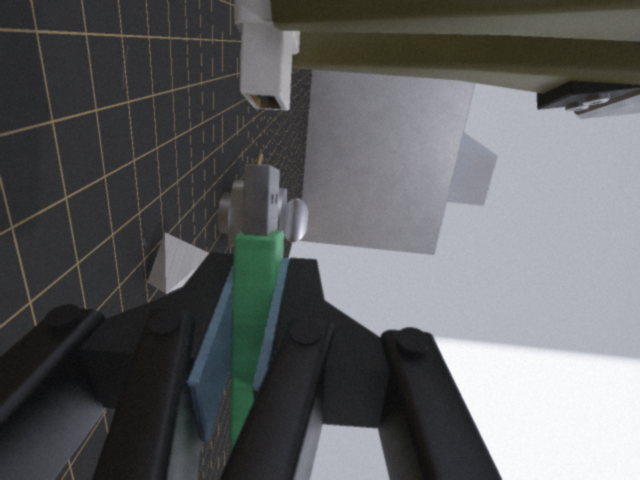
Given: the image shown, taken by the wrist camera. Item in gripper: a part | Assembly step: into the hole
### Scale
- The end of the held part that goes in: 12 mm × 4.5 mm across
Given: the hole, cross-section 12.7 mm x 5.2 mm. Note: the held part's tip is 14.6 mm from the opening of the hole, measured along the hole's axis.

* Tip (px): [263, 166]
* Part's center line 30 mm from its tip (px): [257, 327]
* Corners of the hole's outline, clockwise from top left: [248, 94], [274, 95], [282, 109], [259, 107]
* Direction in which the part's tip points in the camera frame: [0.05, -0.99, -0.10]
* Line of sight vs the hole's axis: 78°
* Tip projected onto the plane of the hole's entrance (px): [266, 83]
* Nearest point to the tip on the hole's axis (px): [263, 171]
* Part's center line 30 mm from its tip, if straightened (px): [256, 327]

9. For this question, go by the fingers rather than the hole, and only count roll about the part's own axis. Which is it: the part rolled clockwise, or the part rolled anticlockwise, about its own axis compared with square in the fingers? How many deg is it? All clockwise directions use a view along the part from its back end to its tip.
0°

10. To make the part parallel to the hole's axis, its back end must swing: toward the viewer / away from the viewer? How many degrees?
0°

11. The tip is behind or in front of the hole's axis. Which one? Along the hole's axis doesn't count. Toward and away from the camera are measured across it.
In front

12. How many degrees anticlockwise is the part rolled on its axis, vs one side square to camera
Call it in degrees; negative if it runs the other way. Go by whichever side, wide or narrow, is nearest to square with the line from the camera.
10

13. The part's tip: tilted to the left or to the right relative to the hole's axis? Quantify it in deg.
Left, 1°

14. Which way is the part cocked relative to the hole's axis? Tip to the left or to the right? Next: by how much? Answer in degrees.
Left, 1°

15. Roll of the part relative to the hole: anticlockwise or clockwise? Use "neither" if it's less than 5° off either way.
neither
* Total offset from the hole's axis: 15.1 mm
